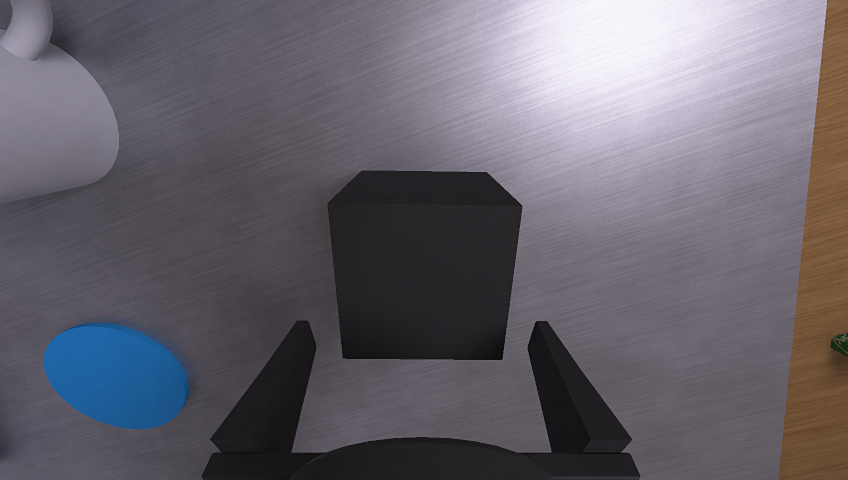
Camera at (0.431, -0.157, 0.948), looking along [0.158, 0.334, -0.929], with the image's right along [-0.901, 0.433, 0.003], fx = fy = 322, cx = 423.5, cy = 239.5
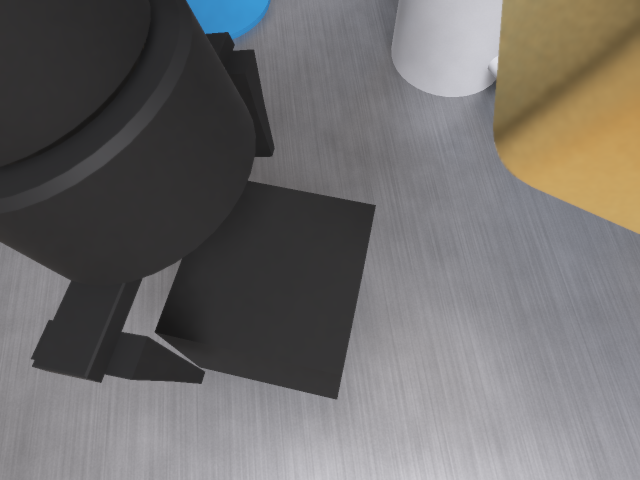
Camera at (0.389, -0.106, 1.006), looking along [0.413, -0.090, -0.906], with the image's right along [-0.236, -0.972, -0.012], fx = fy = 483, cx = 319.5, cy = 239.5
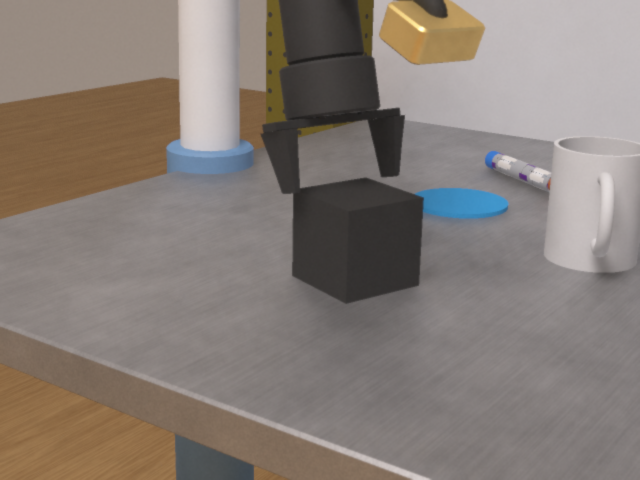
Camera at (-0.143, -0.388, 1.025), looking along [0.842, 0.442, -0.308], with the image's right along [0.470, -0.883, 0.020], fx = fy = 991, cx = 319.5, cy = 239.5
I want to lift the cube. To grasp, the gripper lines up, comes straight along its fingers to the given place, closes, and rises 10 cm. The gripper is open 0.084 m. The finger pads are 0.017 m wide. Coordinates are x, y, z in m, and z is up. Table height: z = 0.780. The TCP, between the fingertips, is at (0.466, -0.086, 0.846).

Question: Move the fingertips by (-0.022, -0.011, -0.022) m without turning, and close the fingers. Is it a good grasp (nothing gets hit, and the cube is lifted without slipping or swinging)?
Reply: No

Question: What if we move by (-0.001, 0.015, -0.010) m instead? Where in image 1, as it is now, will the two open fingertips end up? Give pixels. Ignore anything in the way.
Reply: (340, 343) and (536, 344)

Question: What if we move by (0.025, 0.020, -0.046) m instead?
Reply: (321, 324) and (474, 324)

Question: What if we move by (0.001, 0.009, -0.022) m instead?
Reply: (337, 319) and (521, 320)

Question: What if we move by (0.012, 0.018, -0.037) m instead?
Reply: (335, 322) and (498, 322)

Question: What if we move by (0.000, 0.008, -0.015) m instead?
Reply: (333, 325) and (526, 325)

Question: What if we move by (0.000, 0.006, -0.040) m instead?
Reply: (344, 291) and (510, 292)

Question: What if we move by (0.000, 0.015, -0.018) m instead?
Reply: (344, 332) and (529, 333)

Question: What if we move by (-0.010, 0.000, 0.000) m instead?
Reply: (335, 324) and (556, 324)
